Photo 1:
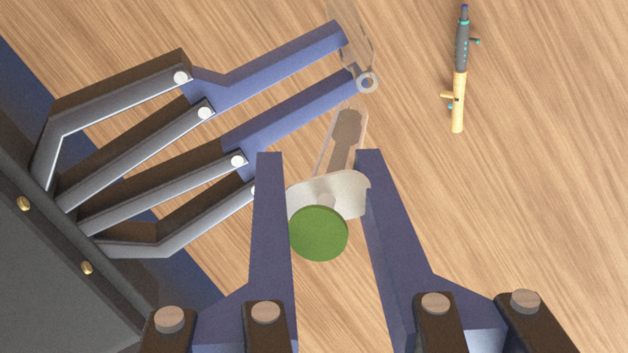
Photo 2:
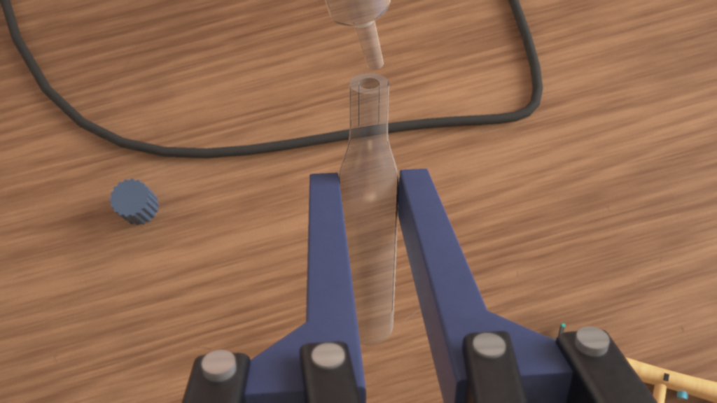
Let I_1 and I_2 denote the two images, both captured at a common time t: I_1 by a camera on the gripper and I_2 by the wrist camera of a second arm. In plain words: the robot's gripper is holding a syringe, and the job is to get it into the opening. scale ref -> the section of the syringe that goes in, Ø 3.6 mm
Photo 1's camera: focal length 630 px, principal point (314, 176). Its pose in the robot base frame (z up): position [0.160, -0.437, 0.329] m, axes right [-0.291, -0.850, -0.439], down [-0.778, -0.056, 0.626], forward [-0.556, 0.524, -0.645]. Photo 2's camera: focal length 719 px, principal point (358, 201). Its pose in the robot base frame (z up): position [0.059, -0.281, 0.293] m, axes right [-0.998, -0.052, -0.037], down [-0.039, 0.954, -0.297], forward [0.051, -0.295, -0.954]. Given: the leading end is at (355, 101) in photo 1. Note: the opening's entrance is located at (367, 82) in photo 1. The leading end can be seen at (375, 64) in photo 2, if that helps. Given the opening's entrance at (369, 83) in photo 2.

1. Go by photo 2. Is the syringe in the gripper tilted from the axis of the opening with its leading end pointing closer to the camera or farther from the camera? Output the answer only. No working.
farther
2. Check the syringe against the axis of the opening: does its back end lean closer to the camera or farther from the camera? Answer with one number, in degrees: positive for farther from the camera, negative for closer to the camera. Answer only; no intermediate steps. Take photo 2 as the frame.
-10
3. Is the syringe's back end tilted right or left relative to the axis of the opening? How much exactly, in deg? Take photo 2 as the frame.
13° left
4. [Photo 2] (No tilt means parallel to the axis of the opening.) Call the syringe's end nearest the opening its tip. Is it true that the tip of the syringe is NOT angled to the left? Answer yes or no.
yes
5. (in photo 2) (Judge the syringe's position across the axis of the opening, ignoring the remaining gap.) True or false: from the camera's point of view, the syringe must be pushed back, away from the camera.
True
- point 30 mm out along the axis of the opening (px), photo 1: (383, 128)
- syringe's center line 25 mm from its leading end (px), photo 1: (347, 129)
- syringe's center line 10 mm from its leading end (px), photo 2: (362, 18)
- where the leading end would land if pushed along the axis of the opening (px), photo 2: (375, 99)
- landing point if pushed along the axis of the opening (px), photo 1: (352, 91)
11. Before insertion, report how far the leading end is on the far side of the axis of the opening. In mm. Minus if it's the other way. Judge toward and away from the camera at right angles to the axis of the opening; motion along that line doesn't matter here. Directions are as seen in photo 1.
1.2
